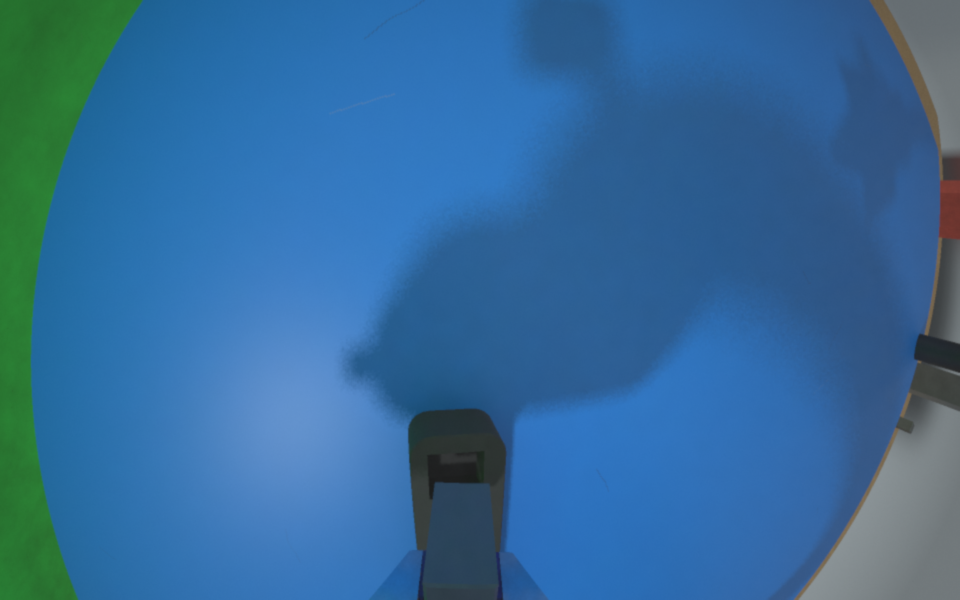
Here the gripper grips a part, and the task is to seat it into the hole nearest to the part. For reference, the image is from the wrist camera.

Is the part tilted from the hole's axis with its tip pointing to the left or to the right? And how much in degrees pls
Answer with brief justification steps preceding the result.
Tip at (461, 502)
30 mm back along its center line: (460, 566)
If it were straight, that would be at (478, 564)
The difference has a component of 17.7 px to the left
At about 3.62 px/mm, that's 17.7 / 3.62 = 4.9 mm
Its rear end leans asin(4.9 / 30) = 9° that way, so its tip points to the right
Final answer: 9° right
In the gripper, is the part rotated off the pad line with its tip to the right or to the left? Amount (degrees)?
0°
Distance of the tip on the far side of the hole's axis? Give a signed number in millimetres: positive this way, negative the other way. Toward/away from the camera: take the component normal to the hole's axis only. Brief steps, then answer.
Tip at (461, 502), hole at (456, 476)
Gap along the axis ≈ 11.6 mm
Pushed straight in, it lands at (457, 483)
Its miss has a component of 6.9 px further from the camera
Scale that way ≈ 2.16 px/mm
Offset = 6.9 / 2.16 = 3.2 mm
Final answer: 3.2
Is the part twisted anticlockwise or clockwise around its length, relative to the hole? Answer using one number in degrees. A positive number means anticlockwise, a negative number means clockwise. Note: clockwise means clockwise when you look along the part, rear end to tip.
-1
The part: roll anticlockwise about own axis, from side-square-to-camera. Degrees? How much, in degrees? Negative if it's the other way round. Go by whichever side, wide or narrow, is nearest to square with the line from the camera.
0
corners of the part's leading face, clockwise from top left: (437, 483), (486, 484), (484, 519), (438, 518)
